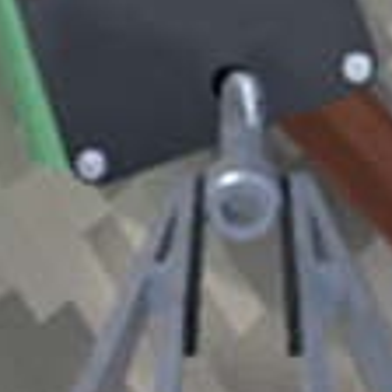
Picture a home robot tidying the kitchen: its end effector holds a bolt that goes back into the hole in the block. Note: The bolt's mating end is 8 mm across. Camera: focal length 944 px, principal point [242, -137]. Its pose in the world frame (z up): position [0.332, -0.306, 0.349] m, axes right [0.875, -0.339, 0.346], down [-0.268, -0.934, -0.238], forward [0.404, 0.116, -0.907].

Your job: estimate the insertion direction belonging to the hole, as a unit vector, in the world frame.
[0.39, 0.00, -0.92]
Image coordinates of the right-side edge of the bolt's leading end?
[262, 90]
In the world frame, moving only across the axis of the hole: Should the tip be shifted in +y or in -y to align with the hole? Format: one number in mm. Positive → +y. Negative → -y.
-0.4
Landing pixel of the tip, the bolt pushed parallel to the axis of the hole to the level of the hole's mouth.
[245, 76]
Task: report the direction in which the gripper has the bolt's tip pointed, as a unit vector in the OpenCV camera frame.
[0.00, -0.25, 0.97]
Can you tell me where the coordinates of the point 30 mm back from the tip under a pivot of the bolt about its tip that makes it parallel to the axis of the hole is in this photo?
[238, 113]
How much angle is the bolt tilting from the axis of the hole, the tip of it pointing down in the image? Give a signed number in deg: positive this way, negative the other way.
-21
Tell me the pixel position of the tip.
[242, 90]
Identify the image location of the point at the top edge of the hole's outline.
[230, 63]
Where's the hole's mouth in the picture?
[230, 84]
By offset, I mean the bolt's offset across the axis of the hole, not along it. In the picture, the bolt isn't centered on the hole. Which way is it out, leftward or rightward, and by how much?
Rightward, 3.4 mm
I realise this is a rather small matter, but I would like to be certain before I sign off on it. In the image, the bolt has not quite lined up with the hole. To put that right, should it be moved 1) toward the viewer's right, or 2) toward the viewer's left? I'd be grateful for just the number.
2
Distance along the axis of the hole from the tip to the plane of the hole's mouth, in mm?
Unclear when looking along the axis: roughly 12 to 35 mm. A side view would settle it.
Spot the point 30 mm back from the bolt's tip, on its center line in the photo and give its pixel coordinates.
[242, 178]
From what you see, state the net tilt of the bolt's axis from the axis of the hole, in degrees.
21°
